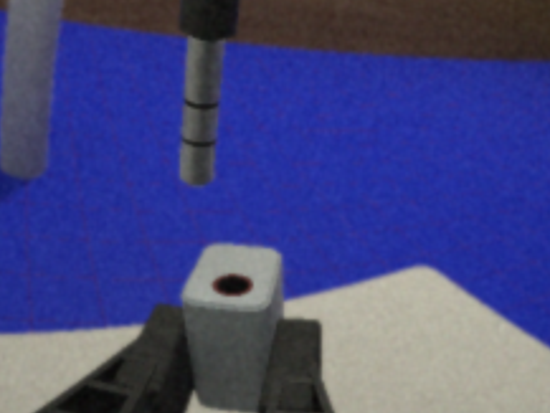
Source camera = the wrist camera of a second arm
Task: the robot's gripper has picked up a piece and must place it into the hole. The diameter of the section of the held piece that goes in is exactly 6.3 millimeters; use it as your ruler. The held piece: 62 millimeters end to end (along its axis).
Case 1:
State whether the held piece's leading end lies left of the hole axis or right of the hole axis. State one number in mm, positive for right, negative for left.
-5.6

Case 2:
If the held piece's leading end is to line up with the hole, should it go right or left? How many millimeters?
Right, 5.6 mm

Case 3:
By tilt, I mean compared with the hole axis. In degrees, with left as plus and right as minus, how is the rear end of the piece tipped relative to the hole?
-6°

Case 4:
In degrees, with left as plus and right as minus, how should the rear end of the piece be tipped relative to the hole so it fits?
+6°

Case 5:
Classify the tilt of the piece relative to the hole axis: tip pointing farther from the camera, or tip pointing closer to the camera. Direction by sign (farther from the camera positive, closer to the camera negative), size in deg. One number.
+7

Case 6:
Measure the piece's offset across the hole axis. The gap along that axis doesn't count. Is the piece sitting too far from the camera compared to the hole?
No

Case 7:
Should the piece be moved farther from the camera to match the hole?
Yes
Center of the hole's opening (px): [232, 285]
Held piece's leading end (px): [196, 180]
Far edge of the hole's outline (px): [231, 276]
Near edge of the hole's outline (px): [233, 294]
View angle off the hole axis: 55 deg
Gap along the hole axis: 28.4 mm
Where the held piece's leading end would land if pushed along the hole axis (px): [206, 300]
